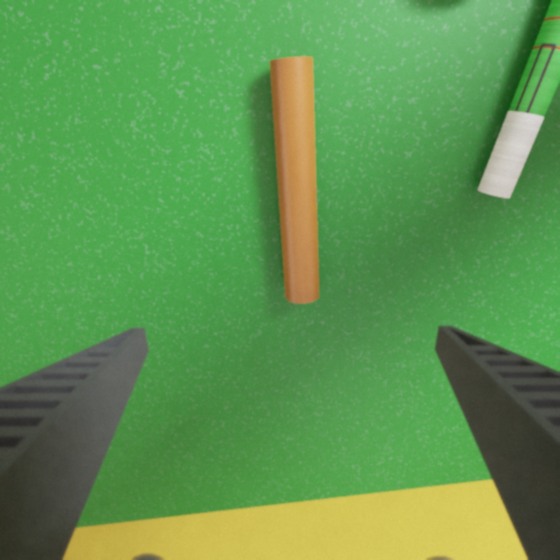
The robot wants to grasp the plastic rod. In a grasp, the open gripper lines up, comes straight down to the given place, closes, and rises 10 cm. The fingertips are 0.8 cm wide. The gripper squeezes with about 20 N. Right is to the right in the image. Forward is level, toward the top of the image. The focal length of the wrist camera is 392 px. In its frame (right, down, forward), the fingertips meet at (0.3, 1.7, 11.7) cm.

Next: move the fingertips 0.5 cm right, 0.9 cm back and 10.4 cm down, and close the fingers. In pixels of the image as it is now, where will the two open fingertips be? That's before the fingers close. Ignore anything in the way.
(220, 250) and (377, 249)

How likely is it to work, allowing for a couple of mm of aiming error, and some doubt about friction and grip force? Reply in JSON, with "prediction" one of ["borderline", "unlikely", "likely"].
{"prediction": "unlikely"}
